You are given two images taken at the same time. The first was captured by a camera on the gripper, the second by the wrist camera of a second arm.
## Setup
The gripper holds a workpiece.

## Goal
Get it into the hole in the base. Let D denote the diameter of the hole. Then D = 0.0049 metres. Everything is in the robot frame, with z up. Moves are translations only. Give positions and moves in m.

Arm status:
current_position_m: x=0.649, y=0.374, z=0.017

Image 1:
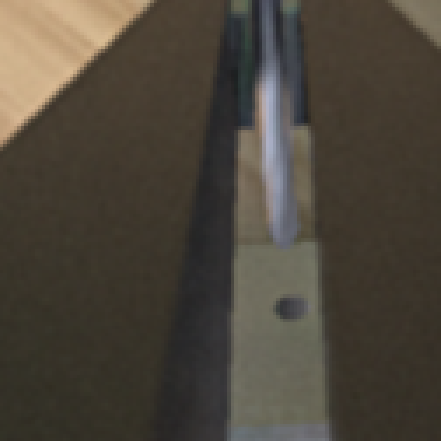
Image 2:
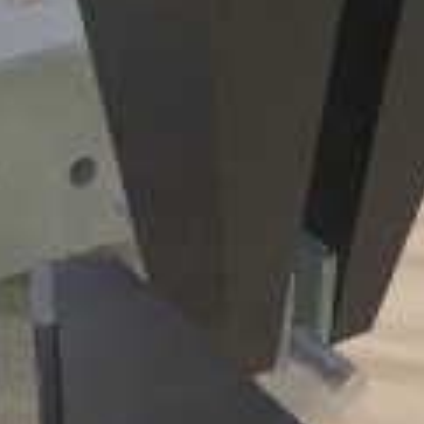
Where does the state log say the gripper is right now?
x=0.649, y=0.374, z=0.017
